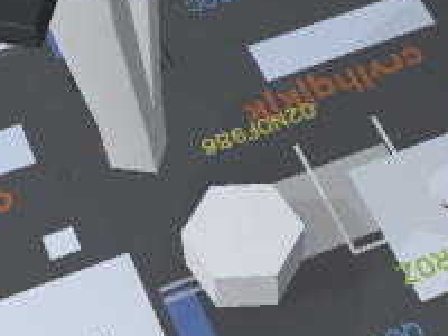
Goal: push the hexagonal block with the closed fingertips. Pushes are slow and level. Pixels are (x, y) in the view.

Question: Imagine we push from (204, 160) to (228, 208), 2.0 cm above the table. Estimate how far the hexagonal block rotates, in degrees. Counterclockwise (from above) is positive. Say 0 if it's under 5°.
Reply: 0
